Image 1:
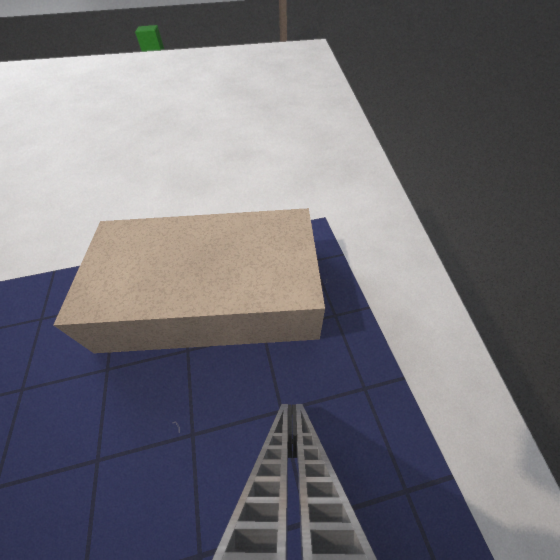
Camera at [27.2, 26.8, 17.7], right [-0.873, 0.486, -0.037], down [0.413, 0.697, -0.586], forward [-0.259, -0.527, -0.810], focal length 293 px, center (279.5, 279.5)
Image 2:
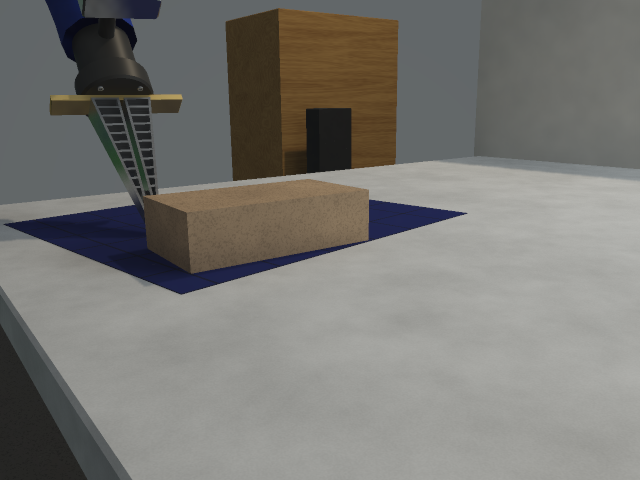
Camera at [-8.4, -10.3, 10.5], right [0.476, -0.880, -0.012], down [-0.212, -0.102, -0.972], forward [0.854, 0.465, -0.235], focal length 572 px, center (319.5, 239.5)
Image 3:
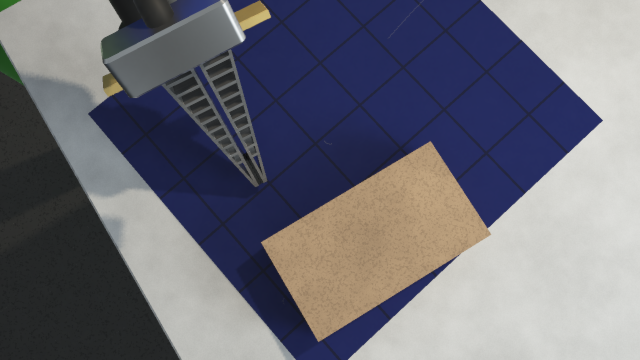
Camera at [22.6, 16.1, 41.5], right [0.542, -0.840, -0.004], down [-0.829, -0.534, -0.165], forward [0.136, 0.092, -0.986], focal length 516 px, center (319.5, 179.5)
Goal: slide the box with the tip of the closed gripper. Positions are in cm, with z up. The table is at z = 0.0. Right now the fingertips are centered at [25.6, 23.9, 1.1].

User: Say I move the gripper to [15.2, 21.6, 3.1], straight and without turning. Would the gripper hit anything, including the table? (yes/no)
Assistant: no
